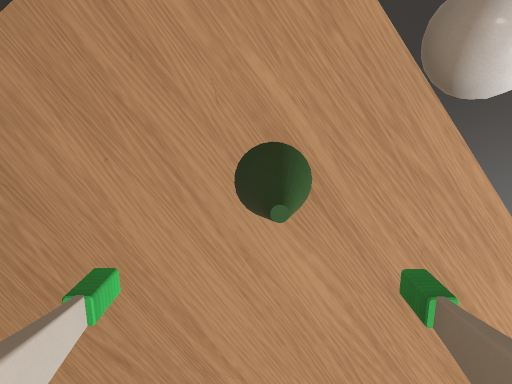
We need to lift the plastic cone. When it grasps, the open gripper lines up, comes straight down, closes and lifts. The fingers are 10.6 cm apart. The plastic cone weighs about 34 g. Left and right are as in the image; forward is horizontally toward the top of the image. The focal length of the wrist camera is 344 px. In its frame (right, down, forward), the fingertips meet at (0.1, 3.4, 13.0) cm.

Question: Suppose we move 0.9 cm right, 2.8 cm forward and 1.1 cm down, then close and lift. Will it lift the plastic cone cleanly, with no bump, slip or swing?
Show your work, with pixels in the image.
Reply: Open fingertips: (147, 203) and (418, 203)
Their height above the table: 5.8 cm
Way in: clear.
The fingers overlap it by 0.7 cm from their tips.
Width at the pads: 1.0 cm
Once gripped, the pads press on it about 15° from head-on.
Weight: about 34 g
Center of mass: (274, 188), 0.2 cm horizontally from the middle of where it's gripped
The pads can hold that.
Answer: Yes

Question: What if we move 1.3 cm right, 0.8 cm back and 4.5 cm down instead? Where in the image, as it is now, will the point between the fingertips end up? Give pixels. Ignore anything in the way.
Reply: (284, 253)

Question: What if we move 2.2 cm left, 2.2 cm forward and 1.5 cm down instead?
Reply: (206, 212)

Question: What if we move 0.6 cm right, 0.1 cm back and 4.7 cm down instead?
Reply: (270, 240)
